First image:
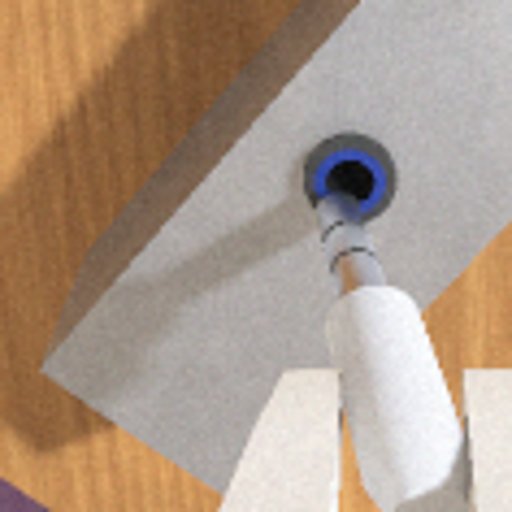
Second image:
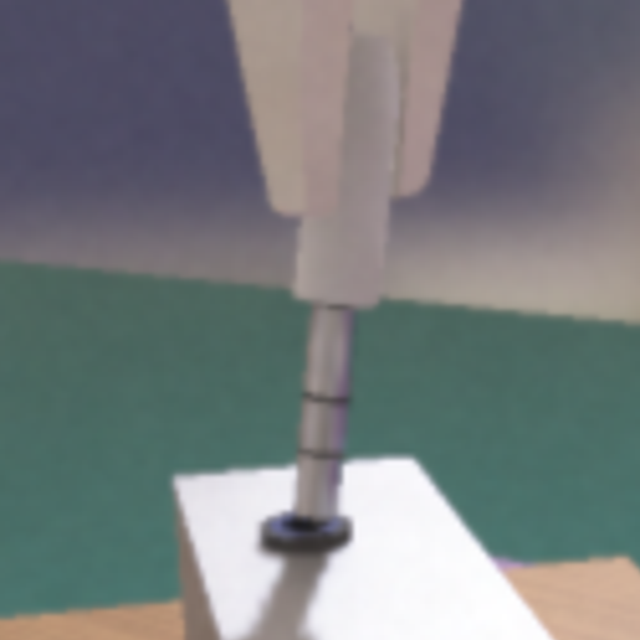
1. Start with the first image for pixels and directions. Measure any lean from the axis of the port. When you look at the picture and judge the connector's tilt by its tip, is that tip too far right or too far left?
The tip is too far left.
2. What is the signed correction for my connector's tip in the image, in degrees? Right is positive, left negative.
9°
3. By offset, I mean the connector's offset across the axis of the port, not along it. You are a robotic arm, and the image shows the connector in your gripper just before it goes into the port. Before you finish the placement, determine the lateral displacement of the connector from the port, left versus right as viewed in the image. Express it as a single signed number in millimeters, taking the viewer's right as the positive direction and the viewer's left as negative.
-1.7 mm
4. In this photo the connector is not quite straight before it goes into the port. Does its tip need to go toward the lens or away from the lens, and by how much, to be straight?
Away from the lens, 3°
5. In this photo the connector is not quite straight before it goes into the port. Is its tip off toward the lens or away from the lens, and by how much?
Toward the lens, 3°
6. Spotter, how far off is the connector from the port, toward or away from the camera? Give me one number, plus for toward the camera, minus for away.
-3.4 mm
